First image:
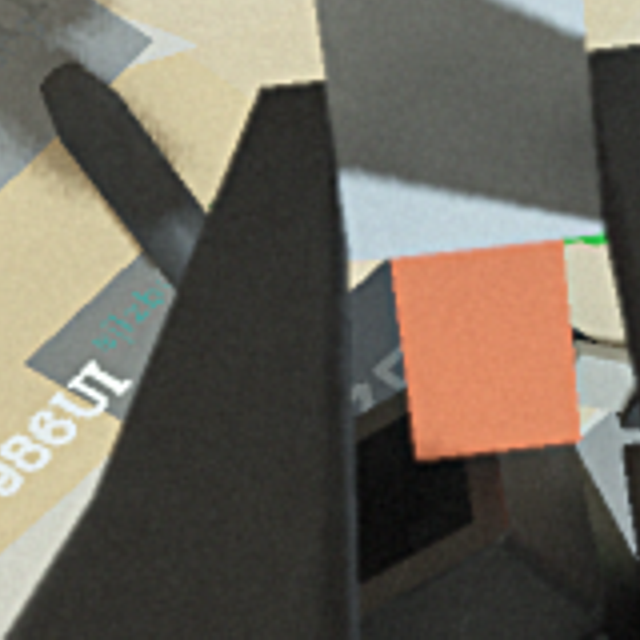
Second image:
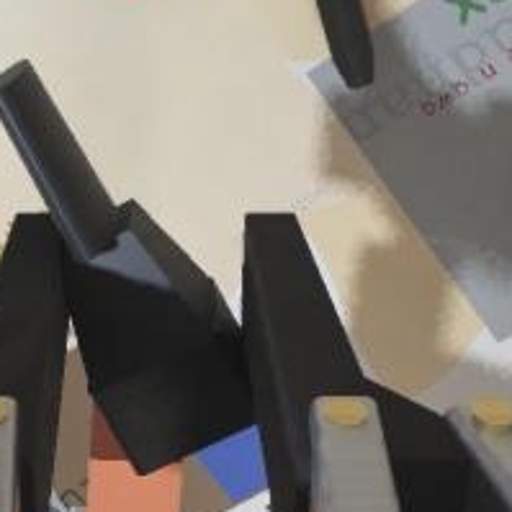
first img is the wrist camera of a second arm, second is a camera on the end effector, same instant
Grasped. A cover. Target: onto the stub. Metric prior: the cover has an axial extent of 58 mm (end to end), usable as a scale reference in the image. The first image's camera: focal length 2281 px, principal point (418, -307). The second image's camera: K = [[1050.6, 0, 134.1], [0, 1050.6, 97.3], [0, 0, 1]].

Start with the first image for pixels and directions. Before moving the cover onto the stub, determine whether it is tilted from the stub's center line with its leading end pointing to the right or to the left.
Left
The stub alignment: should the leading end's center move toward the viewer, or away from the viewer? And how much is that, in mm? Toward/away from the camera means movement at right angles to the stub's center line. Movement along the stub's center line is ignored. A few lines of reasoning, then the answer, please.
The first image: leading end at (396, 490), stub at (492, 392)
The second image: leading end at (199, 413), stub at (136, 431)
Let g be the gap along the axis, d the offset away from the first image's camera, and s the offset to the right in the first image
s ≈ -9.2 mm
In the first image it looks 7.1 mm out along the axis: 0.74 g - 0.67 d - 0.02 s = 7.1
In the second image it looks 3.2 mm out along the axis: 0.79 g + 0.61 d - 0.01 s = 3.2
Solving: g = 6.4 mm, d = -3.2 mm
So: Away, 3.2 mm
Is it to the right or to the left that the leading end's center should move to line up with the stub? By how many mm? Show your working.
Leading end at (396, 490), stub at (492, 392)
Gap along the axis ≈ 6.4 mm
Pushed straight on, it lands at (388, 433)
Its miss has a component of 108.5 px to the left
Scale that way ≈ 11.74 px/mm
Offset = 108.5 / 11.74 = 9.2 mm
So: Right, 9.2 mm
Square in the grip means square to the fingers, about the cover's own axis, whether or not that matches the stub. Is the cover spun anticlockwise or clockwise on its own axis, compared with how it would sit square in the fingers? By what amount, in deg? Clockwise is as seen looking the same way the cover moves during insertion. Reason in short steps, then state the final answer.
Across its leading end, its midline runs from (302, 543) to (493, 434)
Square in the fingers, that would run from (302, 540) to (493, 438)
So it's rolled about 2° clockwise
So: Clockwise, 2 deg
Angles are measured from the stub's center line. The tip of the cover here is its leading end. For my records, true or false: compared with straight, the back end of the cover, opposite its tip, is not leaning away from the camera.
False
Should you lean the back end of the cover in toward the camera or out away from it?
toward
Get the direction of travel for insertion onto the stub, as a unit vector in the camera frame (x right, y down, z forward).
[-0.10, -0.90, -0.42]
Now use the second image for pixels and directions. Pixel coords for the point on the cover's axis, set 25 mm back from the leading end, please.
(119, 272)
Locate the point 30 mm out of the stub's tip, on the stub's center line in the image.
(146, 258)
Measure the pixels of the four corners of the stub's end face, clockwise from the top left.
(92, 401), (179, 405), (182, 463), (89, 459)
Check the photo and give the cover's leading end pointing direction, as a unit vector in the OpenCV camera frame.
[0.47, 0.86, 0.18]
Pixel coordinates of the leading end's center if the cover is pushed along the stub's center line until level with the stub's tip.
(196, 448)
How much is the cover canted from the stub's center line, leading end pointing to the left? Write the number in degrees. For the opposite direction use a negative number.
-32
